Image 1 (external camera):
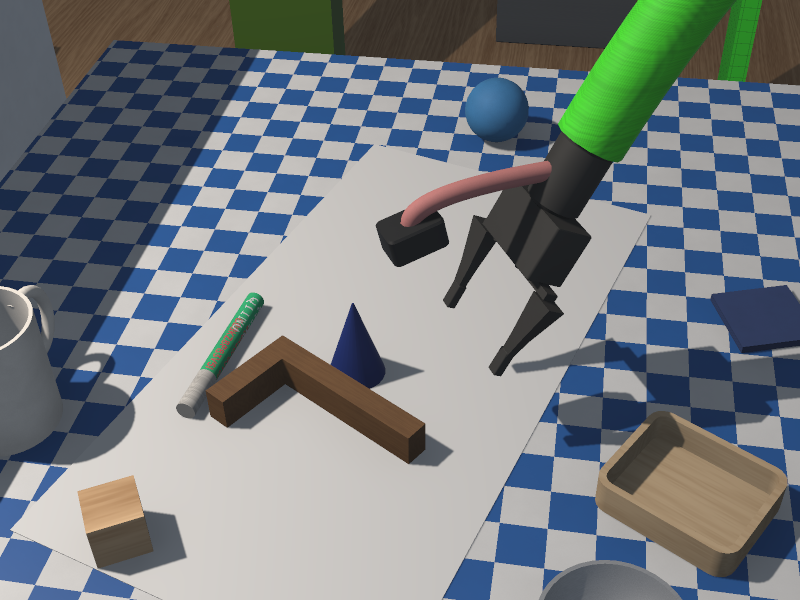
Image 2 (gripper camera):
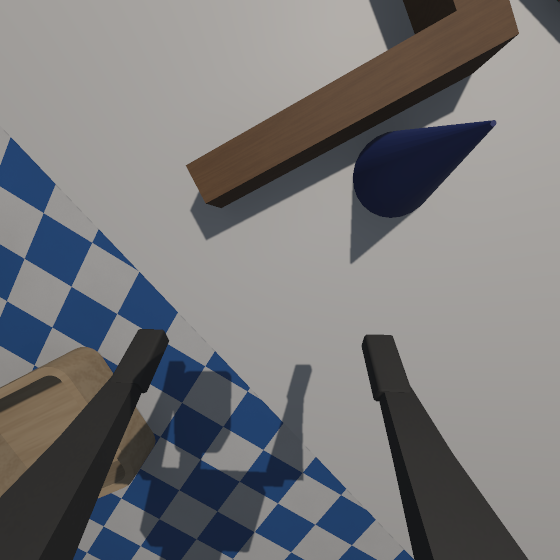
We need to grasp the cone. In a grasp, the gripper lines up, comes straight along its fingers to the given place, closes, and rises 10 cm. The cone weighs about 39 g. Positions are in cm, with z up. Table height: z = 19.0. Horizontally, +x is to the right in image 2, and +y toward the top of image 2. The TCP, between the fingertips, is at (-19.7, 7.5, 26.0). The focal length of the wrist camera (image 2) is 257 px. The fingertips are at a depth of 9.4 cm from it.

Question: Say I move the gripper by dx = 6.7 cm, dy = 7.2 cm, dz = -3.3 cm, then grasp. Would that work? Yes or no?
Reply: Yes

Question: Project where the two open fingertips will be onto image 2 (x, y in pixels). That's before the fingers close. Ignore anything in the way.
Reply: (341, 152) and (513, 151)

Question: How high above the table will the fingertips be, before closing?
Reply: 3.6 cm
